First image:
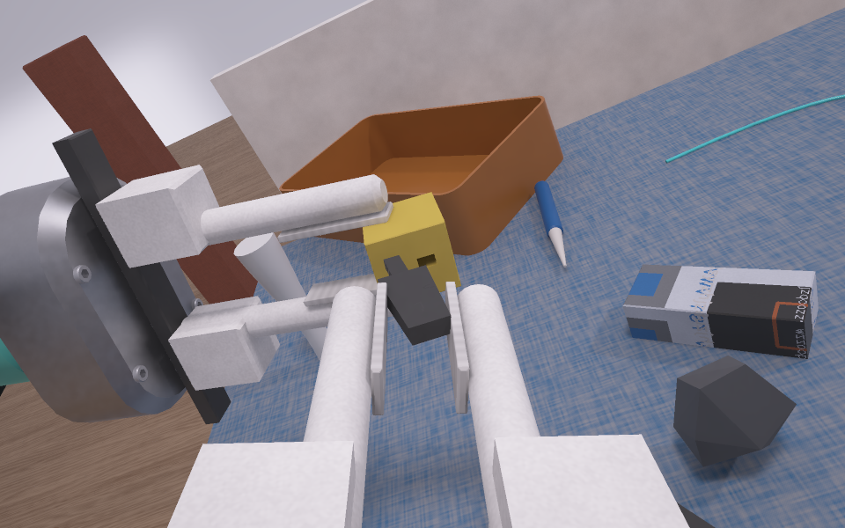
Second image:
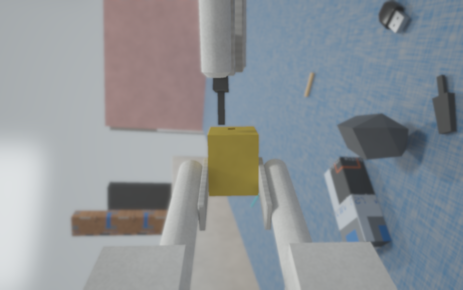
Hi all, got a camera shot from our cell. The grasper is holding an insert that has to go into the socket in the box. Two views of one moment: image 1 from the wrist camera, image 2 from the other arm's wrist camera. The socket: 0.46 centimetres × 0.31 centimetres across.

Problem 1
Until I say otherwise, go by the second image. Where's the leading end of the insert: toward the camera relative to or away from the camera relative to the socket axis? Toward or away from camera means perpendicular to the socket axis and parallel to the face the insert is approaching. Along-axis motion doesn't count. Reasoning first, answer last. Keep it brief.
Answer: The second image: tip at (221, 125), socket at (231, 128)
The first image: tip at (392, 261), socket at (426, 261)
Let g be the gap along the axis, d the offset away from the second image's camera, and s the offset to the right in the second image
s ≈ -4.0 mm
In the second image it looks 1.4 mm out along the axis: 0.99 g + 0.15 d = 1.4
In the first image it looks -8.2 mm across the axis (right is positive): 1.0 d - 0.03 s = -8.2
Solving: g = 2.7 mm, d = -8.3 mm
Answer: Toward
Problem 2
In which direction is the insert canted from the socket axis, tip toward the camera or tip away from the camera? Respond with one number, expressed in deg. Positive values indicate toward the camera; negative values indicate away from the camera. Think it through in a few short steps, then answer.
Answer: If it were straight, the insert would be seen about 82° from end-on
It's seen about 90° from end-on
Its tail end leans 90 - 82 = 8° away from the camera, so its tip points toward the camera
Answer: 8
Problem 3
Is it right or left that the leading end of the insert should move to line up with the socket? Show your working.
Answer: Tip at (221, 125), socket at (231, 128)
Gap along the axis ≈ 2.7 mm
Pushed straight in, it lands at (221, 132)
Its miss has a component of 10.1 px left
Scale that way ≈ 2.52 px/mm
Offset = 10.1 / 2.52 = 4.0 mm
Answer: Right
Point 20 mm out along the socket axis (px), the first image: (438, 298)
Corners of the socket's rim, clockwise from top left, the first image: (416, 258), (434, 253), (437, 264), (419, 269)
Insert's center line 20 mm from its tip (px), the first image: (411, 295)
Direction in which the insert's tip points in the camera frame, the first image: [-0.26, -0.38, 0.89]
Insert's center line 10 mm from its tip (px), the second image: (221, 98)
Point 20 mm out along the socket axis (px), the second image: (231, 78)
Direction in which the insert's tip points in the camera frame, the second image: [0.01, 1.00, 0.06]
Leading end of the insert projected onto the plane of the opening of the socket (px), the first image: (391, 257)
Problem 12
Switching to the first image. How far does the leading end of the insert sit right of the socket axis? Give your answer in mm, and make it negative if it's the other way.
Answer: -8.5
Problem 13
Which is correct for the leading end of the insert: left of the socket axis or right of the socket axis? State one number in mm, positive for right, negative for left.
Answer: -8.5
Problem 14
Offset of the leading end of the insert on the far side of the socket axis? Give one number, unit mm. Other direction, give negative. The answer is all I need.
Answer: -3.7
